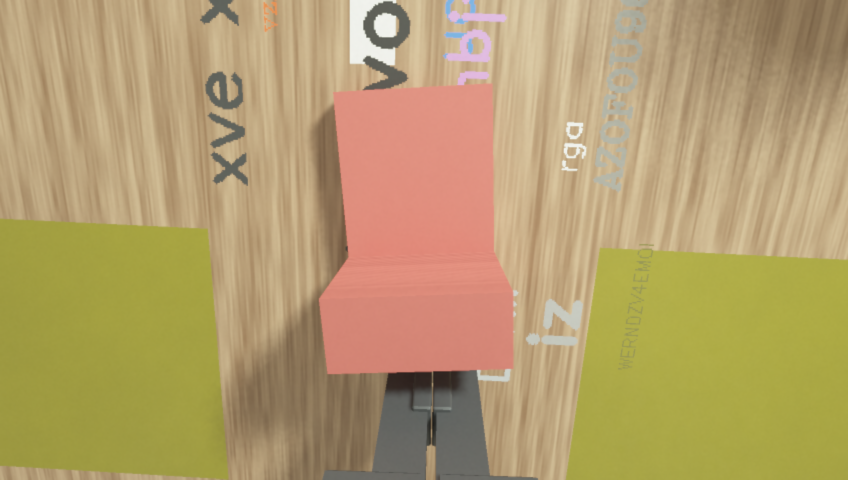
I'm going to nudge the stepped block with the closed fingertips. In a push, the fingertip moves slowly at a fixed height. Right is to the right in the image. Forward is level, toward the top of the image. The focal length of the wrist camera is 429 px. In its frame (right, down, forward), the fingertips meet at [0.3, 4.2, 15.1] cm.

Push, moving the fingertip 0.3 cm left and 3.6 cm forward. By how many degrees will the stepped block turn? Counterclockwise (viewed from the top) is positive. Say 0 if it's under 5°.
0

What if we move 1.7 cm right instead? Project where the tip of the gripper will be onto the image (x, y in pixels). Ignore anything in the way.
[480, 360]

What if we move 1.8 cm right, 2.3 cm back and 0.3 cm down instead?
[482, 411]
